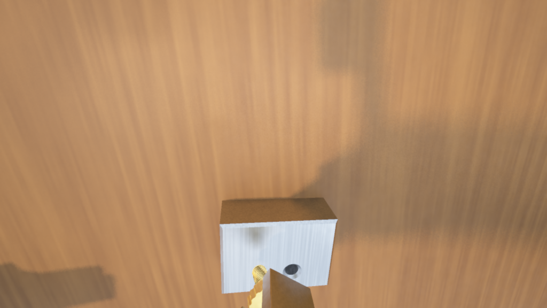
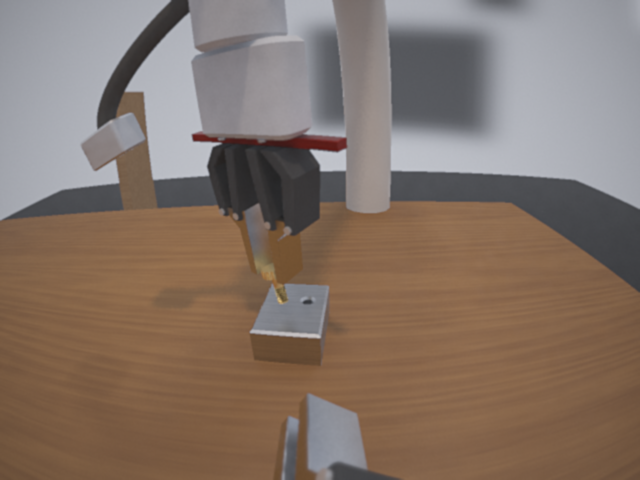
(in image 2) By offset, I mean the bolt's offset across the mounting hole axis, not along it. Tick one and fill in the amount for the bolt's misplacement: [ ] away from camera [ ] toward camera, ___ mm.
Toward camera, 18.7 mm
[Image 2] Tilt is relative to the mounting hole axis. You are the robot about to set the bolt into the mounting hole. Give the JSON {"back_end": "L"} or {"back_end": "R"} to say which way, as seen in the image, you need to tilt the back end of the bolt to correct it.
{"back_end": "R"}
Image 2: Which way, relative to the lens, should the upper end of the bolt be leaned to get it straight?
Toward the lens
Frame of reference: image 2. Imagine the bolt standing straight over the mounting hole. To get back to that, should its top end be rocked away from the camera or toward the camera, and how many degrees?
Toward the camera, 8 degrees.
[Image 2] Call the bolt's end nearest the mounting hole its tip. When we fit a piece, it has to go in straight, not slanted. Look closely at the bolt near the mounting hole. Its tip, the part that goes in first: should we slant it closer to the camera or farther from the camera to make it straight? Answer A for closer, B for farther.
B
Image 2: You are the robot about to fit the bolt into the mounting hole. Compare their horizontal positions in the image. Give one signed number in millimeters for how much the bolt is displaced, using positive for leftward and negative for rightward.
+18.4 mm
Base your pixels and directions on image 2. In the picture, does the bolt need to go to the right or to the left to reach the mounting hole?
It needs to go to the right.
